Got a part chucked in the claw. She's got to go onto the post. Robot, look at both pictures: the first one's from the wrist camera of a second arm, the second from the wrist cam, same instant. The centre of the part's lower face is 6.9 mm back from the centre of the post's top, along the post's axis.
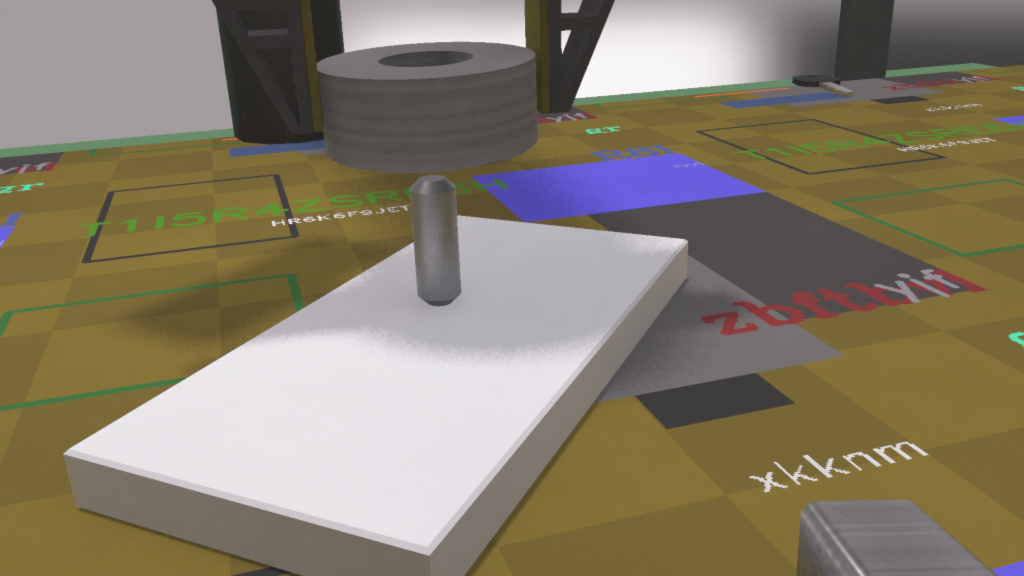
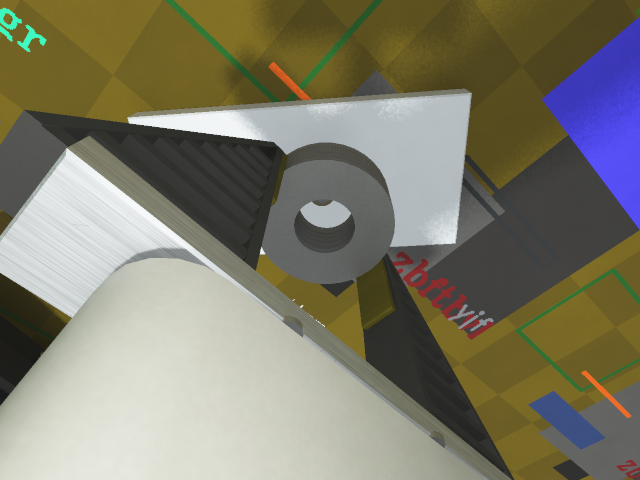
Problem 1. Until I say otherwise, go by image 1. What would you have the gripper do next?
It's lined up and straight, so guide it straight on.
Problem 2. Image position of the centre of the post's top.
[431, 178]
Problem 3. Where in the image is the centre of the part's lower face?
[432, 143]
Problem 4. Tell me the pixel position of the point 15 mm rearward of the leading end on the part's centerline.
[426, 67]
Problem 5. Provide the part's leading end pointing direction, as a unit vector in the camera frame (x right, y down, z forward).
[0.04, 0.92, 0.40]
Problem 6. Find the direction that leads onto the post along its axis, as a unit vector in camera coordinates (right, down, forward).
[0.03, 0.93, 0.37]
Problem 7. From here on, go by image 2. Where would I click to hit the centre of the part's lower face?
[326, 203]
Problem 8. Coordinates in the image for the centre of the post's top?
[321, 196]
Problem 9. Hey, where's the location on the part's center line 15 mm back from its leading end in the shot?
[324, 224]
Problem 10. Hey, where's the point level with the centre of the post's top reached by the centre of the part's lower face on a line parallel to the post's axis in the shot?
[326, 195]
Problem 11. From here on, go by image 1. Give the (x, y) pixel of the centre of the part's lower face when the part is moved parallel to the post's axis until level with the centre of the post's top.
[434, 176]
